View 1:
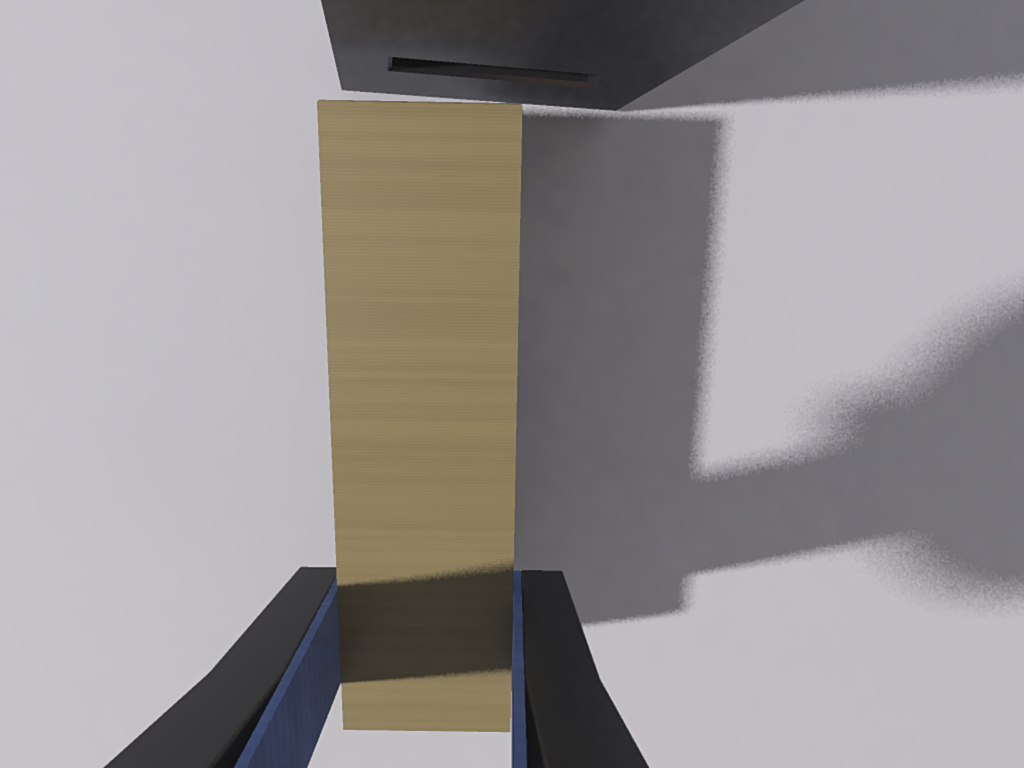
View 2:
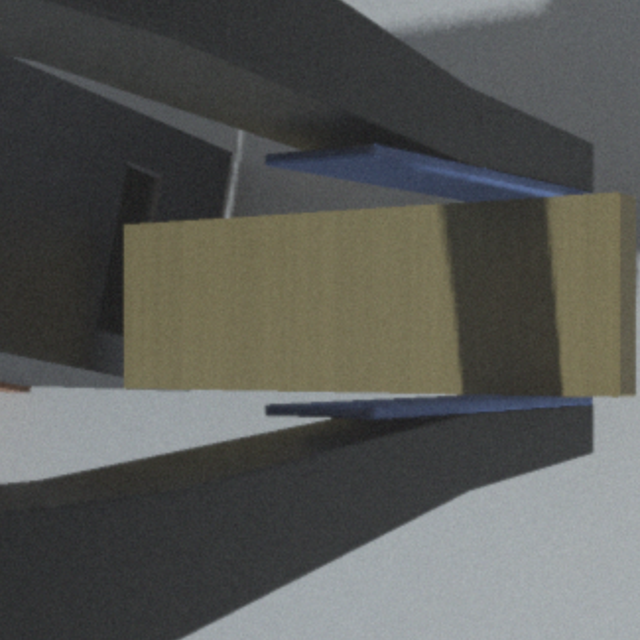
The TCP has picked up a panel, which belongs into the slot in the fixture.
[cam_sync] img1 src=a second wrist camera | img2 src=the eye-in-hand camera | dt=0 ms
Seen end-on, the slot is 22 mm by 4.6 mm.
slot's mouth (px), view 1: (496, 73)
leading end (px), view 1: (422, 105)
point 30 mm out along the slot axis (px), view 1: (490, 349)
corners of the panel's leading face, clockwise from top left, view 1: (316, 99), (522, 102), (521, 110), (326, 107)
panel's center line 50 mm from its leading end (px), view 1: (426, 545)
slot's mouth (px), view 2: (130, 250)
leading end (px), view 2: (135, 307)
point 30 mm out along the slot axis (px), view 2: (297, 243)
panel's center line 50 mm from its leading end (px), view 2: (441, 300)
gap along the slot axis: 4 mm
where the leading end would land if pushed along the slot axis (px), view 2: (115, 307)
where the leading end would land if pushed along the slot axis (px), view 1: (422, 65)
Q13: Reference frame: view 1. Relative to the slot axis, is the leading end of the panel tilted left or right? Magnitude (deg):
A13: left, 1°
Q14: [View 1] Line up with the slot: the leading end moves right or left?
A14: right
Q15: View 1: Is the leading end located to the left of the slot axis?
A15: yes
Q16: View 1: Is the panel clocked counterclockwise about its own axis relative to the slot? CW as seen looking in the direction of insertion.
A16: yes
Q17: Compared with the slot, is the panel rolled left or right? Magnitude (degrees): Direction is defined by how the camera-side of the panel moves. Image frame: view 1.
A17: left, 11°
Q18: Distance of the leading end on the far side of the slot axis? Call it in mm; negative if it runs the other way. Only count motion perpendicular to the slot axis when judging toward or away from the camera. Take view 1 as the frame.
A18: -1
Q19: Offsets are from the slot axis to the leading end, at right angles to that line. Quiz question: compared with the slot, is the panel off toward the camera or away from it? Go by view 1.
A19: Toward it
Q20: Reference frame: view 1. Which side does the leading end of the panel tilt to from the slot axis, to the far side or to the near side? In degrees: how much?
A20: 0°
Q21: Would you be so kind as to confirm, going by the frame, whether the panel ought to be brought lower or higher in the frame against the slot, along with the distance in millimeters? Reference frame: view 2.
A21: Higher, 8 mm
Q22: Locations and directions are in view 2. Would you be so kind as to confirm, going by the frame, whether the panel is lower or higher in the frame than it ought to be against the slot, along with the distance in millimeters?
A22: Lower, 8 mm
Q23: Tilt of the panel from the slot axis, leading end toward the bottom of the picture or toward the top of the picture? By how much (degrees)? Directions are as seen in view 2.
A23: down, 1°
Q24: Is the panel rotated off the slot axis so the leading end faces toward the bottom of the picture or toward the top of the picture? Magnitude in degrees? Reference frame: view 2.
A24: down, 1°
